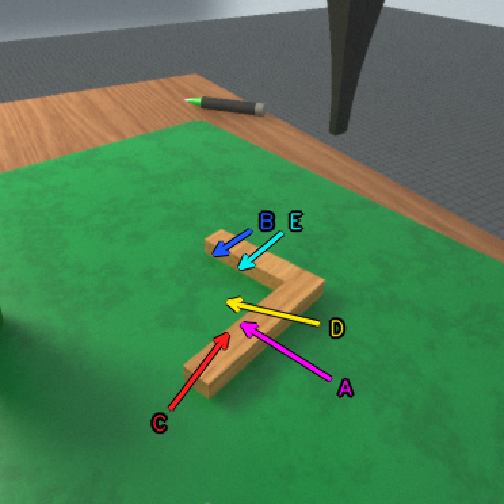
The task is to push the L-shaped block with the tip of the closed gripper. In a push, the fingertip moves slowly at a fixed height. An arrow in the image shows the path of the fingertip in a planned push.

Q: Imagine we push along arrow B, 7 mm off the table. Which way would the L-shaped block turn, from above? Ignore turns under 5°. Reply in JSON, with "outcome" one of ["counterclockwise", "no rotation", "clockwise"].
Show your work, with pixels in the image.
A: The push goes from (249, 231) to (215, 253).
In the image, it goes mostly left.
The center of mass is at (256, 296).
The push's line passes above the center of mass.
Pushing left, above the center of mass, turns it counterclockwise.
Answer: {"outcome": "counterclockwise"}
